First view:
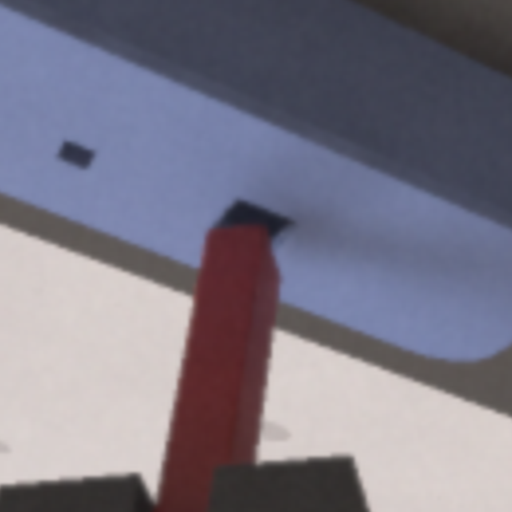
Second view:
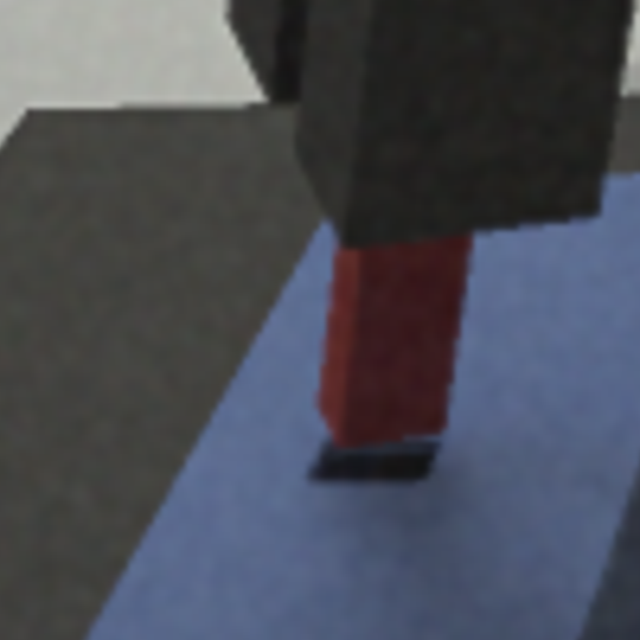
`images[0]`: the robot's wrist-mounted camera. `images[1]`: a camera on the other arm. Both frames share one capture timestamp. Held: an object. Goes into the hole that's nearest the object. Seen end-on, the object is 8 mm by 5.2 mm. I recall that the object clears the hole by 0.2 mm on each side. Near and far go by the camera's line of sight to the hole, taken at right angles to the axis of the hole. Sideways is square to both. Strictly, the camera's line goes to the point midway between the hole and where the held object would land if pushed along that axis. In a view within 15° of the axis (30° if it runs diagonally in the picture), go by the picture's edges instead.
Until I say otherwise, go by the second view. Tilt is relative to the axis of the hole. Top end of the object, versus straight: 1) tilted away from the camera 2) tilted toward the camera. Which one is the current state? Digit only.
2
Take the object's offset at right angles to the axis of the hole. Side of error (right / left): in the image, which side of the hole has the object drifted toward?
Right
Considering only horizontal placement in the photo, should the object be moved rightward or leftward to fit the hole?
It should be moved leftward.
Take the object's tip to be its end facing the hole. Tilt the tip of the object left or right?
Right
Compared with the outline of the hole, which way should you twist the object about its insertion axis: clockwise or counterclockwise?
Twist it clockwise.
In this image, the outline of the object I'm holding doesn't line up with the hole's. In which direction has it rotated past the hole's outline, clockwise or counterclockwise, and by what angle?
Counterclockwise, 33°.
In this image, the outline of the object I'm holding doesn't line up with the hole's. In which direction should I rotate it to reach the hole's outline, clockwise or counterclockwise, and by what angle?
Clockwise, 33°.
